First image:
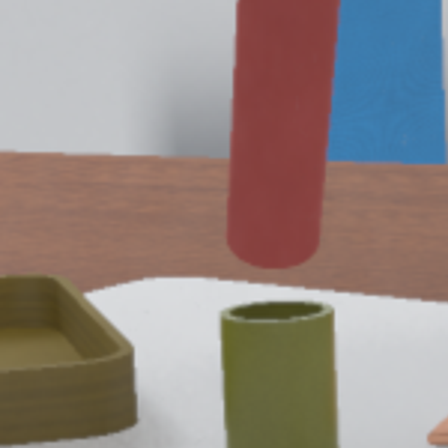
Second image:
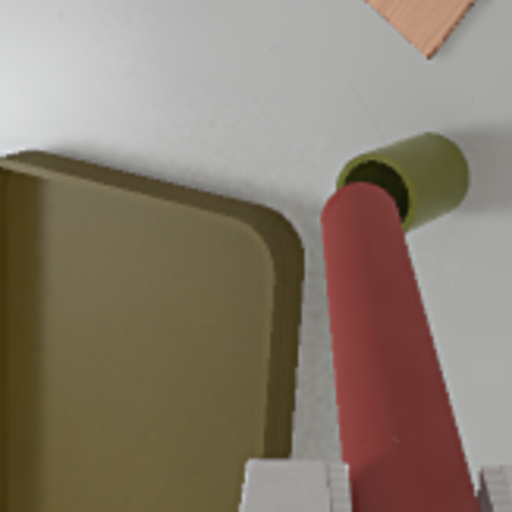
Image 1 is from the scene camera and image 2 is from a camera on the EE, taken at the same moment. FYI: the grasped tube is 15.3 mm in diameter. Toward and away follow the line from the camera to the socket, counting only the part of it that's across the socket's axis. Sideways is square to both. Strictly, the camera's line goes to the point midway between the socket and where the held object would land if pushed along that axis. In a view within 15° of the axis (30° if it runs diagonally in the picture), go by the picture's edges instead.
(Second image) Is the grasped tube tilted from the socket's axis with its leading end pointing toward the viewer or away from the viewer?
away

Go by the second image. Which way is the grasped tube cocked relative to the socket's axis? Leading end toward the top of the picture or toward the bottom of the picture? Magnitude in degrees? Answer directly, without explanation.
19 degrees up

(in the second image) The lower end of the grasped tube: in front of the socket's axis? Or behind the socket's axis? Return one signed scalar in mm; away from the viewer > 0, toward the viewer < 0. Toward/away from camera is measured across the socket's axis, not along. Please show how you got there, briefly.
The second image: leading end at (359, 219), socket at (375, 198)
The first image: leading end at (272, 237), socket at (276, 310)
Let g be the gap along the axis, d the offset away from the second image's camera, and s the offset downward in the second image
s ≈ 2.7 mm
In the second image it looks 4.5 mm out along the axis: 0.51 g + 0.86 d - 0.01 s = 4.5
In the first image it looks 12.0 mm out along the axis: 0.98 g + 0.13 d - 0.14 s = 12.0
Solving: g = 13.0 mm, d = -2.4 mm
So: -2.4
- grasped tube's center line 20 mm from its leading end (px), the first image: (279, 143)
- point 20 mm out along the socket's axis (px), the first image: (271, 192)
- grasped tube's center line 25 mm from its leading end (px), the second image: (368, 268)
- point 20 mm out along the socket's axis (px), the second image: (326, 219)
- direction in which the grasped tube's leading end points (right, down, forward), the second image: [0.00, -0.31, 0.95]
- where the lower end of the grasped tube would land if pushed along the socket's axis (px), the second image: (390, 205)
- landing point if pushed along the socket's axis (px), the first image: (276, 315)

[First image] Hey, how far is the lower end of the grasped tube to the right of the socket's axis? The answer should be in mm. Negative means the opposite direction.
0.0
